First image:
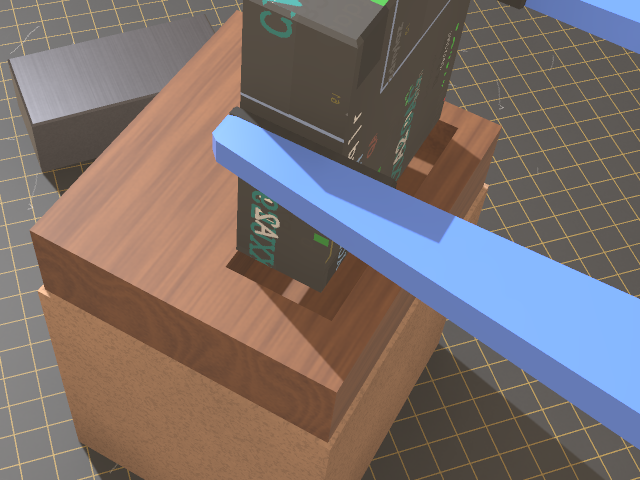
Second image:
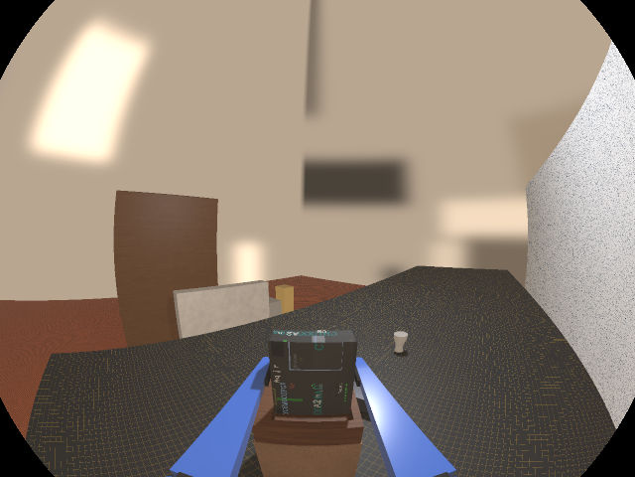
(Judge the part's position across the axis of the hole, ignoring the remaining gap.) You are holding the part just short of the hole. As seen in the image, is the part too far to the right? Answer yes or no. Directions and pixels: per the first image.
No
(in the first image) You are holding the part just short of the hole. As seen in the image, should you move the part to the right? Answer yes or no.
Yes
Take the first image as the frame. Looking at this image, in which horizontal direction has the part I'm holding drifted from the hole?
To the left.
